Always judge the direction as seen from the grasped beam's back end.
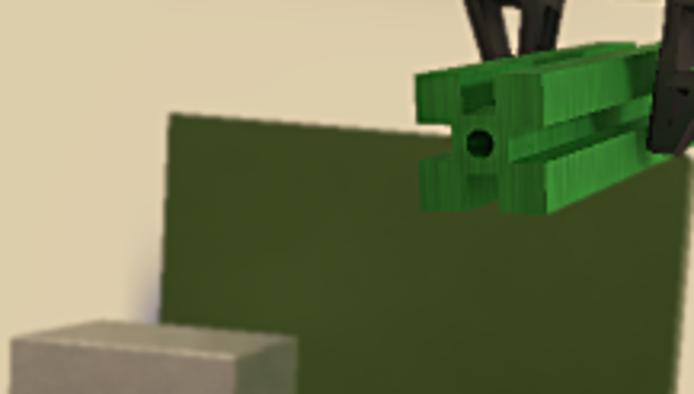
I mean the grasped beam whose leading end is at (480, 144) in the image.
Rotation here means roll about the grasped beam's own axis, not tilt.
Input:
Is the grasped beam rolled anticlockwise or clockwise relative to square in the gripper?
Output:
clockwise
